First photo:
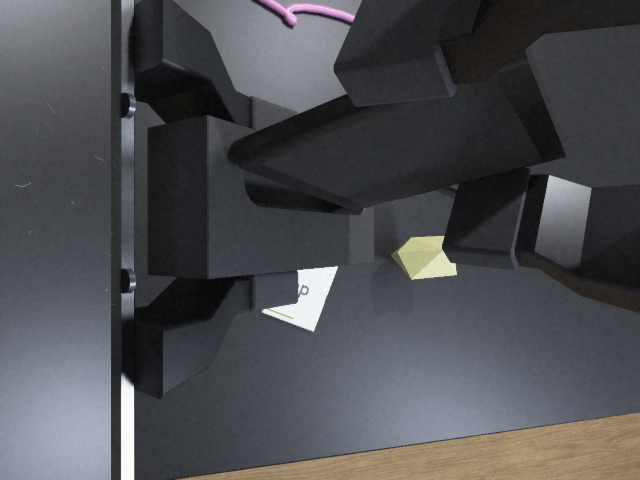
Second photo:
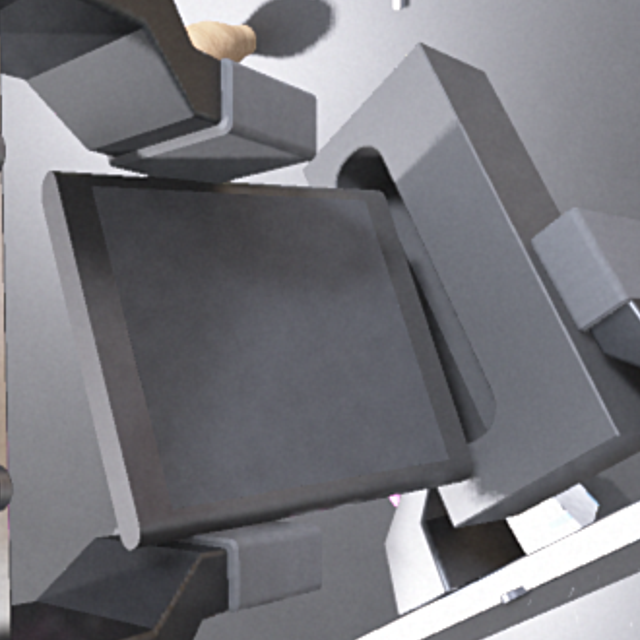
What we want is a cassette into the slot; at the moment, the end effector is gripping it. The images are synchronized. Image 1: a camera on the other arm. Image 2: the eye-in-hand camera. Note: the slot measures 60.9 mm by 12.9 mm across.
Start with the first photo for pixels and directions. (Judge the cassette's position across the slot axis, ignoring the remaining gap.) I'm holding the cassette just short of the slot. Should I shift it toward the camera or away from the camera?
I should shift it away from the camera.
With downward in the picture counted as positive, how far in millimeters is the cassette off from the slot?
-2.3 mm
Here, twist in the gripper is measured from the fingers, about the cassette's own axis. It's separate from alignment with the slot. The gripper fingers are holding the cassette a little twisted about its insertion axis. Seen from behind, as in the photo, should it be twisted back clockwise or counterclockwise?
Clockwise
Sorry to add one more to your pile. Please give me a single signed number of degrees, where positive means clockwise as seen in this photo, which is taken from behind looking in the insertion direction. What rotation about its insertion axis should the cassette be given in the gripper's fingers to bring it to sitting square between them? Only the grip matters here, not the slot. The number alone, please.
20
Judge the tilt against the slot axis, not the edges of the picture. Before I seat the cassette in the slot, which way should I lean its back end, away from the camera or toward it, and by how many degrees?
Toward the camera, by 2 degrees.
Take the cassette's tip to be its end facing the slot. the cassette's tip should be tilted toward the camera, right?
no
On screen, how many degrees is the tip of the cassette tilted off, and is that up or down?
10°, down
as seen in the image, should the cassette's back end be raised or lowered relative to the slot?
it should be lowered.
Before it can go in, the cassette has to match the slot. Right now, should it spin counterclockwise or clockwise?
counterclockwise
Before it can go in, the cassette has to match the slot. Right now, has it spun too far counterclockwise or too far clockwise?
clockwise
